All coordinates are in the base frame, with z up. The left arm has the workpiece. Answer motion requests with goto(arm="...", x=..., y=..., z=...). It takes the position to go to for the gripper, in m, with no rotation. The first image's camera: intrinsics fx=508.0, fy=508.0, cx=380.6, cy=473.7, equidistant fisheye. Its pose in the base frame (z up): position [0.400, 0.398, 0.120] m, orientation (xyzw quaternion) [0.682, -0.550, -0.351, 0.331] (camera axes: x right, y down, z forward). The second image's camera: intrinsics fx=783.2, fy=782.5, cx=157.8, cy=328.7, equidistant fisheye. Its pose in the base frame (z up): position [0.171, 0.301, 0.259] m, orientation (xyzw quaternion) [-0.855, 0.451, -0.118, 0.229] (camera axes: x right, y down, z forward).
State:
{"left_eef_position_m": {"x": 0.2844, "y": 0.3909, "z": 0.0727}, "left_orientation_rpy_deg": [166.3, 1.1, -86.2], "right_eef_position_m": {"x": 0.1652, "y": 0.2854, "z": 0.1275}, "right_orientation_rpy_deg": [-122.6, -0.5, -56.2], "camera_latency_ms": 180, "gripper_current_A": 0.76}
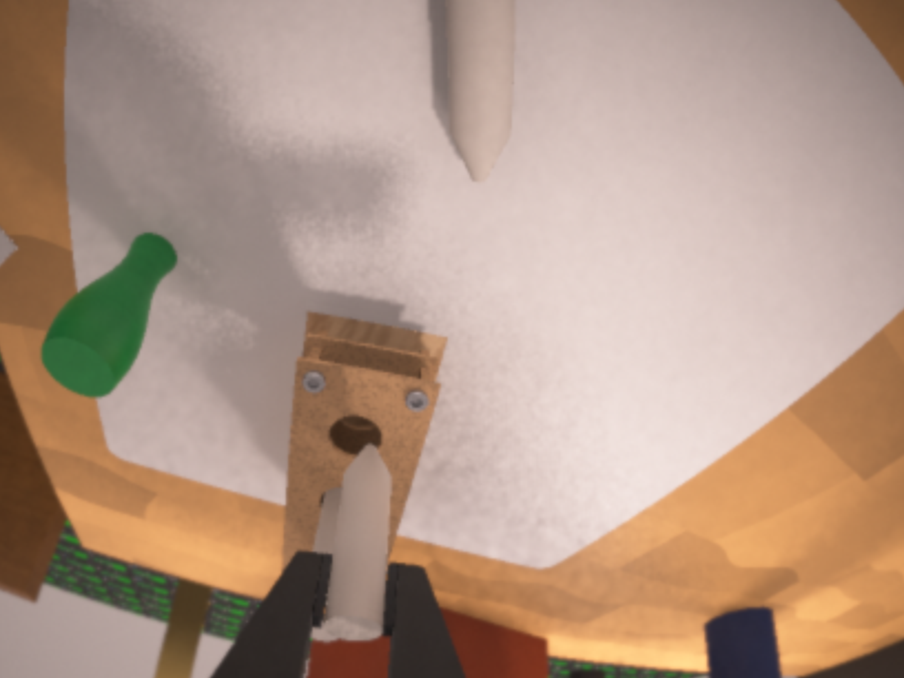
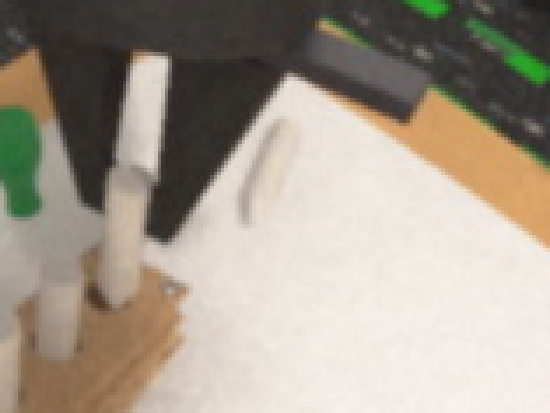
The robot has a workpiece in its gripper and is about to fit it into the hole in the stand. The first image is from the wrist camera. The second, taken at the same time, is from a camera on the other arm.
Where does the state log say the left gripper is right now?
{"x": 0.2844, "y": 0.3909, "z": 0.0727}
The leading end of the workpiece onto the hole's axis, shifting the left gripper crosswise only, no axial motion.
goto(arm="left", x=0.2871, y=0.3958, z=0.0720)
